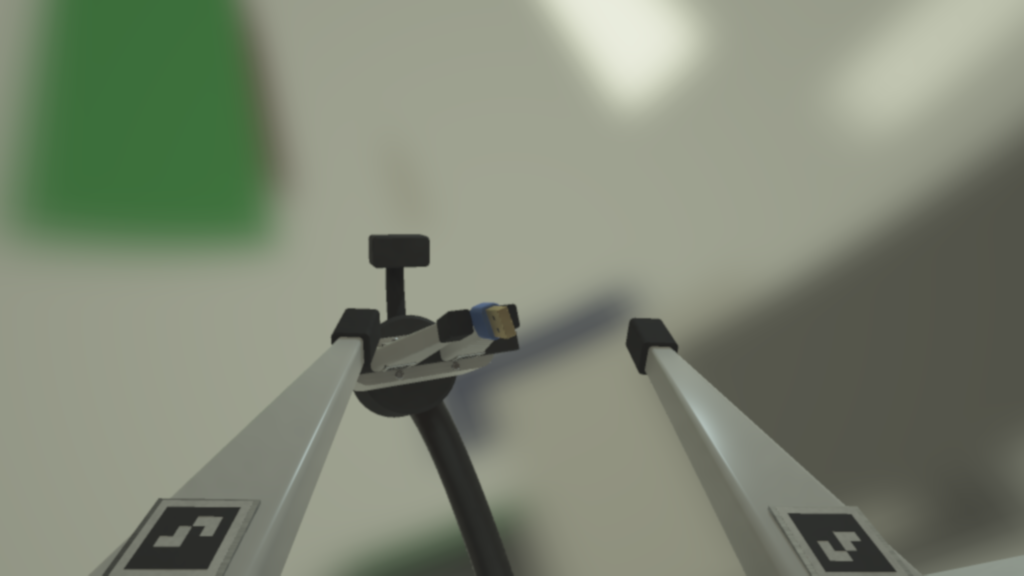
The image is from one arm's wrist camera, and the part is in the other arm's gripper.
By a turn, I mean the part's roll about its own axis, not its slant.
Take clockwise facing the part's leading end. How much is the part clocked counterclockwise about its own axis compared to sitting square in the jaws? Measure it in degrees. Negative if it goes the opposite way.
16
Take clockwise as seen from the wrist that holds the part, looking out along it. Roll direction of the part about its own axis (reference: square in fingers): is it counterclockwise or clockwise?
clockwise
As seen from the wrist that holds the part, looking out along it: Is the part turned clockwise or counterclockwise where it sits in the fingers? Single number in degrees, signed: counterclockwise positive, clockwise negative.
-16
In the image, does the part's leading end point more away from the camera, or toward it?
toward
